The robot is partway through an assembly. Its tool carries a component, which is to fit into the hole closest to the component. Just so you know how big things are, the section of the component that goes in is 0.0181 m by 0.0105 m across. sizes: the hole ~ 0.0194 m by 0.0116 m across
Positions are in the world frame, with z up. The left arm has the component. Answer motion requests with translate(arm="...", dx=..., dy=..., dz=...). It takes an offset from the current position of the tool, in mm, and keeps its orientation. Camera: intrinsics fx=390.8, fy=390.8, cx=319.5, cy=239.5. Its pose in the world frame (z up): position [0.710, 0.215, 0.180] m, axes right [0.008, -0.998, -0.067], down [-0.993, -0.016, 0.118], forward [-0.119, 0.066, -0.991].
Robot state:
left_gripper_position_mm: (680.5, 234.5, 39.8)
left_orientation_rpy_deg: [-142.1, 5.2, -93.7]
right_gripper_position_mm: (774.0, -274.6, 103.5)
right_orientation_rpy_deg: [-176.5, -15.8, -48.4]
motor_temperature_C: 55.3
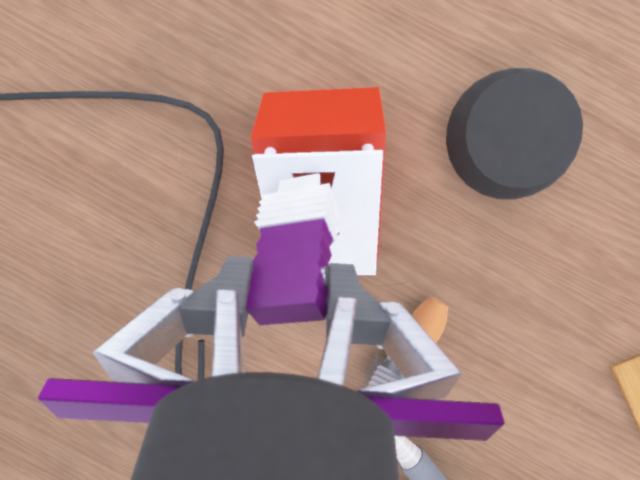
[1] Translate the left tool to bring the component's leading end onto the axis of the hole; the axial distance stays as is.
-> translate(arm="left", dx=0.0, dy=-4.7, dz=-0.2)

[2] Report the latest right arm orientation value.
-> [-176.5, -15.8, -48.4]
